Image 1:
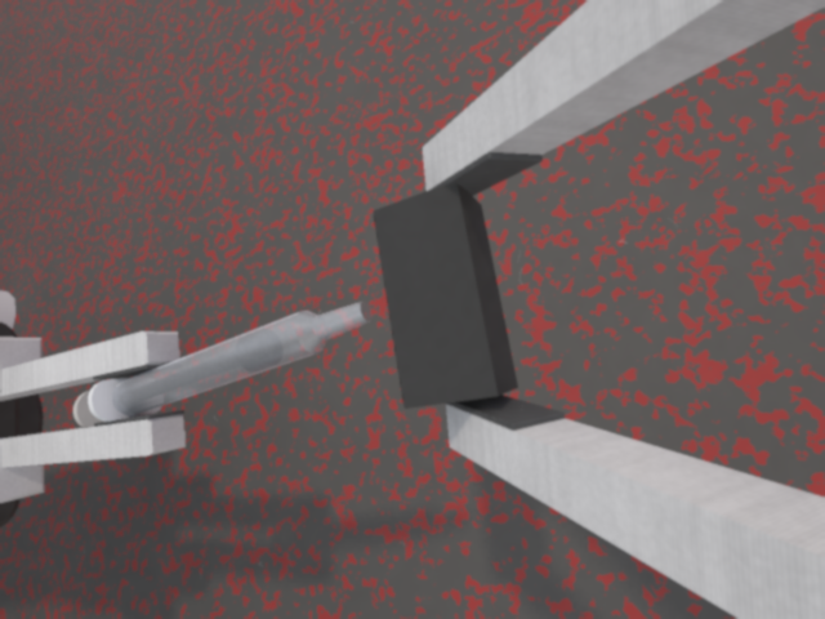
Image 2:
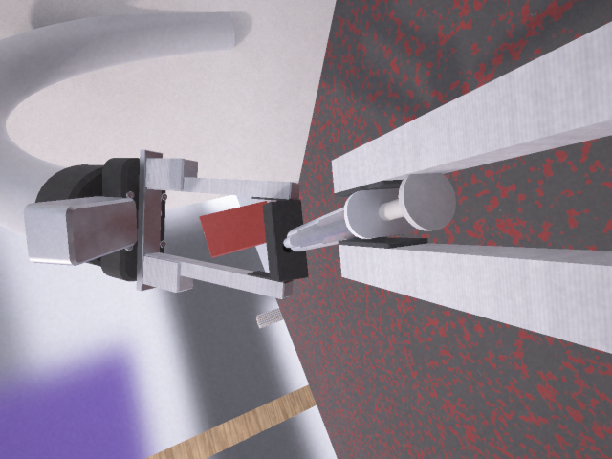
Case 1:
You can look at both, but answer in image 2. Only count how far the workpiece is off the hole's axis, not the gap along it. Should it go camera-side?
No.
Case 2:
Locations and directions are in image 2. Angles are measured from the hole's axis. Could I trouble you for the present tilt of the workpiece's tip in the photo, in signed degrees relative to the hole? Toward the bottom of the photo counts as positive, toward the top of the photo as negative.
+5°
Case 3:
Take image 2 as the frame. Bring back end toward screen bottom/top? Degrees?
Toward screen bottom, 5°
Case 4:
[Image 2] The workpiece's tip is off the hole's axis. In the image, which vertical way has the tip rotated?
Down
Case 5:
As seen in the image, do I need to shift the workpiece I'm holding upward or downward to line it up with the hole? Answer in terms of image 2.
downward
